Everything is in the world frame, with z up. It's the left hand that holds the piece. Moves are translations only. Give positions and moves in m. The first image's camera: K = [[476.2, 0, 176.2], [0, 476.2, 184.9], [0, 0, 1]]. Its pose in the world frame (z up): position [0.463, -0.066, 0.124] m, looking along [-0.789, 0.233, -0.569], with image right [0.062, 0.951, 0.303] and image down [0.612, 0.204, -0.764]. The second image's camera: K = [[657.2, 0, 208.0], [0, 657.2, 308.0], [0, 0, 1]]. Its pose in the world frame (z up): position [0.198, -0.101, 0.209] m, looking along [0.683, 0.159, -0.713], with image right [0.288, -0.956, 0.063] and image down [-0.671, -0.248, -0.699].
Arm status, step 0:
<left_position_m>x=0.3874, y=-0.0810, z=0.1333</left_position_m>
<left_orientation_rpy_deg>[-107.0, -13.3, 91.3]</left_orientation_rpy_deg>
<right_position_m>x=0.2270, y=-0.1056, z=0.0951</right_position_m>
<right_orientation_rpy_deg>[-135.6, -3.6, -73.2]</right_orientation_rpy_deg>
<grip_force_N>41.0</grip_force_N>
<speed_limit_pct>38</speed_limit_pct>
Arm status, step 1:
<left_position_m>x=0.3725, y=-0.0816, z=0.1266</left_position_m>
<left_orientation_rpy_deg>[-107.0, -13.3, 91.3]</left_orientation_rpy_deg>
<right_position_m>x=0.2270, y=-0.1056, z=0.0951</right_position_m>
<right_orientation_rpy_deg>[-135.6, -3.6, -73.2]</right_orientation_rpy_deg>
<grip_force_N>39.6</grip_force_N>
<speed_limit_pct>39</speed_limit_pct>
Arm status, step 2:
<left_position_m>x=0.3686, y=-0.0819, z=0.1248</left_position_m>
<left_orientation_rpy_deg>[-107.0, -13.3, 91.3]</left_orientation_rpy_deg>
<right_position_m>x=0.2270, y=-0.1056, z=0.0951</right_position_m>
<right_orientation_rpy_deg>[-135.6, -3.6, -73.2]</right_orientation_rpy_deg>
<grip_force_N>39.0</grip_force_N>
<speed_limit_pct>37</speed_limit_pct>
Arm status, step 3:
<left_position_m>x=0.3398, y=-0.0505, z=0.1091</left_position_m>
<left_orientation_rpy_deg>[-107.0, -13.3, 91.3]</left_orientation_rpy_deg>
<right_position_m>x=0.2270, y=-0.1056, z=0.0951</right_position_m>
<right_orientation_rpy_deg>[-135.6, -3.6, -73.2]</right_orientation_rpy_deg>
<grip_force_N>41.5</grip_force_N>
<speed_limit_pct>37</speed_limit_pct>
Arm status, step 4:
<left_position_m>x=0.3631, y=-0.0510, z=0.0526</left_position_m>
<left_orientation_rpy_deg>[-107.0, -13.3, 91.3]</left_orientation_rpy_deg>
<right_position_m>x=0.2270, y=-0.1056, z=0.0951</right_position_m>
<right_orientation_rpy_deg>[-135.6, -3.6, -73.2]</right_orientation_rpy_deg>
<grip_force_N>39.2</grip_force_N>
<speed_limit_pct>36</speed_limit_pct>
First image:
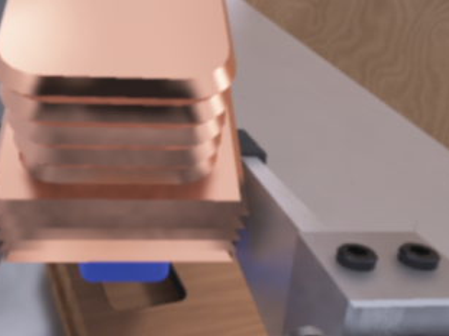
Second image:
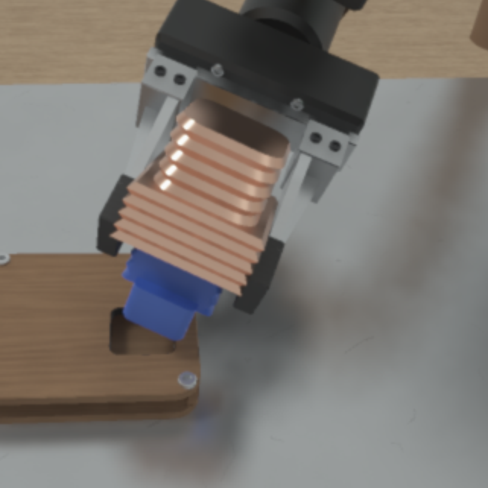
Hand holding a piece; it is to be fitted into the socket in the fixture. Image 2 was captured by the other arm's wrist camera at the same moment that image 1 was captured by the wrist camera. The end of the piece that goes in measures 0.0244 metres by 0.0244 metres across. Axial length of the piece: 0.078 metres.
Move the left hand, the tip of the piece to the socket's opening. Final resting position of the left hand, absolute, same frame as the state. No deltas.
x=0.3631, y=-0.0443, z=0.0417

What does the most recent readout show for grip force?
39.2 N

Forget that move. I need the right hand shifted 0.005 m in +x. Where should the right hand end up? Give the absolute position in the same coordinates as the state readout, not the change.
x=0.2320, y=-0.1056, z=0.0951
